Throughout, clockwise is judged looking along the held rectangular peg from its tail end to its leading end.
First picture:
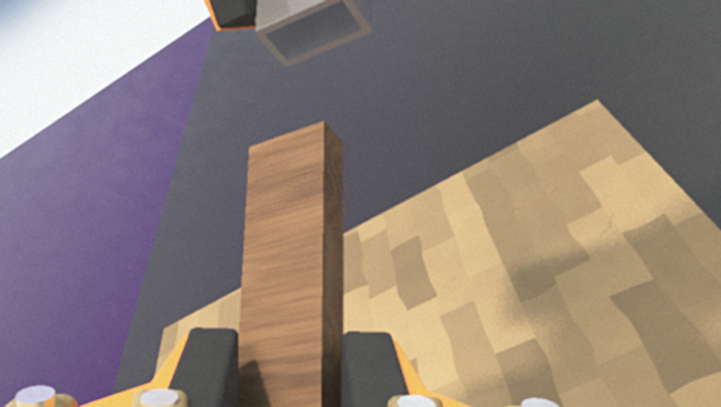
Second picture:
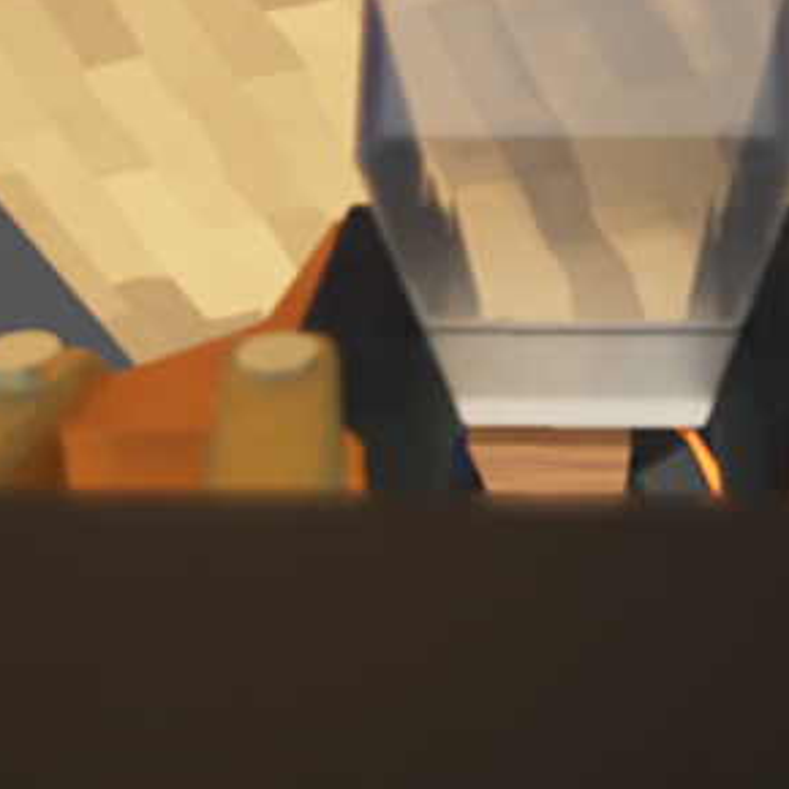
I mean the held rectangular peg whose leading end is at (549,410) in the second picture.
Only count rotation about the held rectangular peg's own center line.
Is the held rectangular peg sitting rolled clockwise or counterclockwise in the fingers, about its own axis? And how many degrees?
counterclockwise, 32 deg
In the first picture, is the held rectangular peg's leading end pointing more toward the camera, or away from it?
away
